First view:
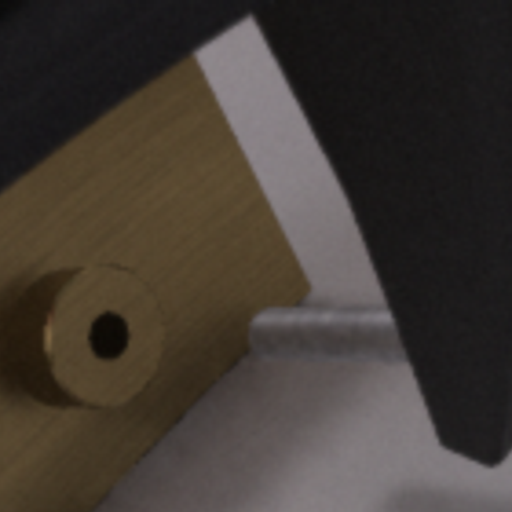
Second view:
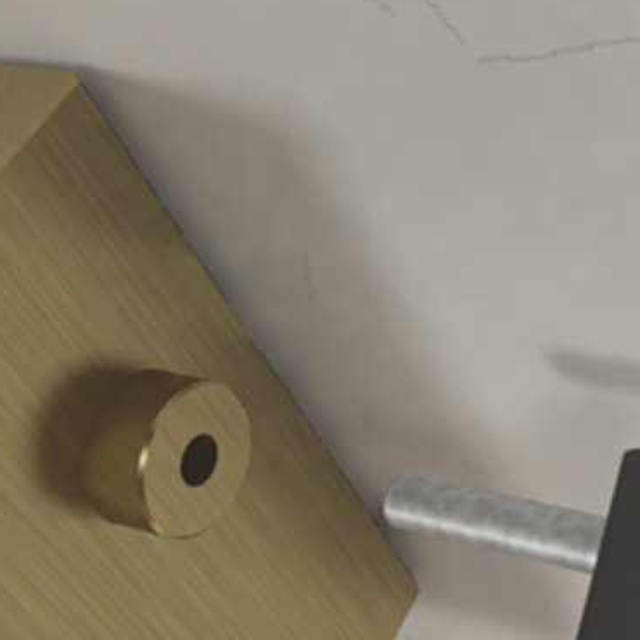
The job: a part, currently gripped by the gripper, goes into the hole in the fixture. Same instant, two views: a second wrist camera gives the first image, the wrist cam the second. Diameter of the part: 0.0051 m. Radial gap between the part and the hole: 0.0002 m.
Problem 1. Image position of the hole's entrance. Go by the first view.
[109, 336]
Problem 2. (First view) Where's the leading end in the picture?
[263, 334]
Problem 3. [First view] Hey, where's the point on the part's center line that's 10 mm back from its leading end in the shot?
[340, 333]
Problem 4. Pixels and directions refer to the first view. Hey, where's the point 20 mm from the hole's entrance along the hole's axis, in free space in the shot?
[231, 331]
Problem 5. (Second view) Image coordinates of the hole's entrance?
[199, 460]
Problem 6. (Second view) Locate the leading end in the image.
[394, 498]
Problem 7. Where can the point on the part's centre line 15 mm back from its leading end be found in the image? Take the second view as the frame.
[531, 529]
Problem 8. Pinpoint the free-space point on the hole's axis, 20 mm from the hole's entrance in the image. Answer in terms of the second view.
[359, 498]
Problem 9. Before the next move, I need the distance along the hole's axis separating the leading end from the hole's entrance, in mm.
23.9
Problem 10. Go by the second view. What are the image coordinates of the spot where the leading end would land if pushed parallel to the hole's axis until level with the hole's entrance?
[201, 452]
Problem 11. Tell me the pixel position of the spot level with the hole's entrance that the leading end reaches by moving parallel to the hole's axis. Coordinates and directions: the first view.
[114, 339]
